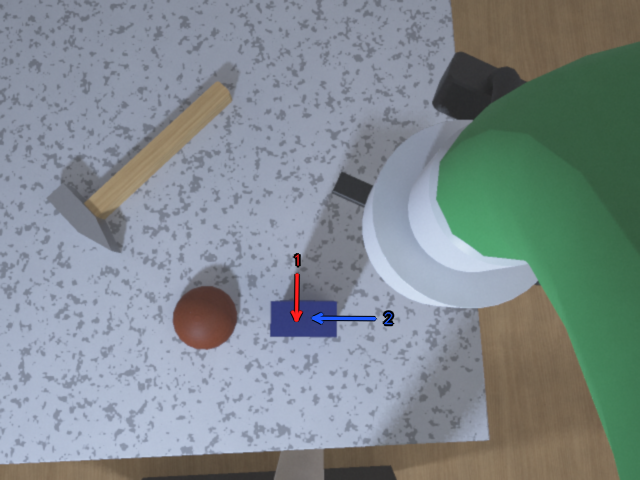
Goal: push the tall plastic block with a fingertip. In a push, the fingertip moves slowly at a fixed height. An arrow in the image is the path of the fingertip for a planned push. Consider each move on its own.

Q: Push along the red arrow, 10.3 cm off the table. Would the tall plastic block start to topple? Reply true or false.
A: true

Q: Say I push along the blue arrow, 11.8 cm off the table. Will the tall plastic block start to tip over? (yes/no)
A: yes
